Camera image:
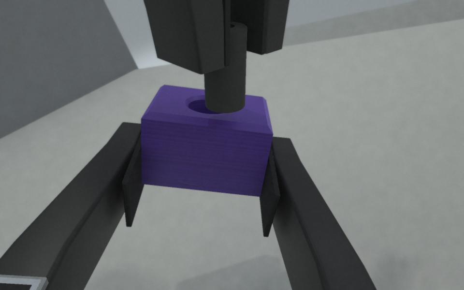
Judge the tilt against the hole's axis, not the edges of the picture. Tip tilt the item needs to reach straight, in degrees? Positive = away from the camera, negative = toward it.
-3°
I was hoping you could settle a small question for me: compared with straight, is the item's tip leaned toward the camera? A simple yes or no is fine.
No
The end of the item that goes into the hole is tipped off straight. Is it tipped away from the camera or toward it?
away
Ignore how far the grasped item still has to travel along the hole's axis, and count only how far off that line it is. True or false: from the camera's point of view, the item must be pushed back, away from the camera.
True
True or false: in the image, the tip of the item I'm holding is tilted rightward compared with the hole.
True
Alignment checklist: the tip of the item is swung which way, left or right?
right
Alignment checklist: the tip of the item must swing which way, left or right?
left
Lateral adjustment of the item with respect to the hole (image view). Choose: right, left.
Left
